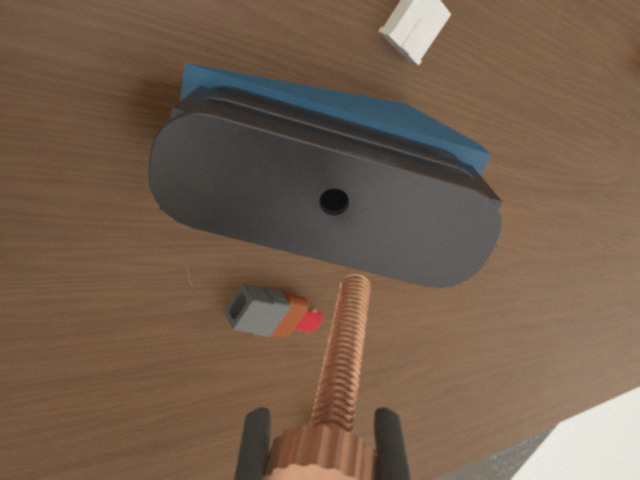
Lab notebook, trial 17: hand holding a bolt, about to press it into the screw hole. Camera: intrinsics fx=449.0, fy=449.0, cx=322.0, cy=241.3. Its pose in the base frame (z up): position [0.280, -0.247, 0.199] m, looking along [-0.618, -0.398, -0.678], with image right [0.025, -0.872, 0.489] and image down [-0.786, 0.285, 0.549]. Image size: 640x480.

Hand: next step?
Swing the bolt's rear end 10° right, pivoting on its tip. Shift the bolt 4.0 mm left and 14.1 mm closer to the camera. Then guide it straight in.
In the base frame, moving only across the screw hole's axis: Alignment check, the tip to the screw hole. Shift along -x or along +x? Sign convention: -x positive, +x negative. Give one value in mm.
-13.4
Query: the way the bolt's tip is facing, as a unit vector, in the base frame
[-0.11, -0.63, -0.77]
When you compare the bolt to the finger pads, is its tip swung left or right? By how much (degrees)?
right, 9°
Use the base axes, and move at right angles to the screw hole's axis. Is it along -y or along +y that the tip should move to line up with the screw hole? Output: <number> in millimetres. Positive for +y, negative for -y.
3.9
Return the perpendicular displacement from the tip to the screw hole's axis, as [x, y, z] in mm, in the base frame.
[13.4, 3.9, -4.6]
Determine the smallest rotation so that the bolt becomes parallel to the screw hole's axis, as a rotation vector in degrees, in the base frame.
[9, 1, -2]
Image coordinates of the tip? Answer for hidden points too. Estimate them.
(355, 284)
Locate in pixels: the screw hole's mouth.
(334, 202)
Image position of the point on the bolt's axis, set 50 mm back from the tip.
(325, 462)
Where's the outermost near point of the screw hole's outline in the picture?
(332, 188)
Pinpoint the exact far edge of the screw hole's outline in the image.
(335, 215)
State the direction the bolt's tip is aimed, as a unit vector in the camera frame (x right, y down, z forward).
[0.16, -0.52, 0.84]
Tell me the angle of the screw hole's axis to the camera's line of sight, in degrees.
25°
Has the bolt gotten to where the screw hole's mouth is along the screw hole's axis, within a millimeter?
no
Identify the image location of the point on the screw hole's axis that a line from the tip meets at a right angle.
(336, 239)
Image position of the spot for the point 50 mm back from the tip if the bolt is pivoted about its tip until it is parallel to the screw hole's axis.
(375, 458)
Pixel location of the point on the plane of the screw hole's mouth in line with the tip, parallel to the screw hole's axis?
(351, 243)
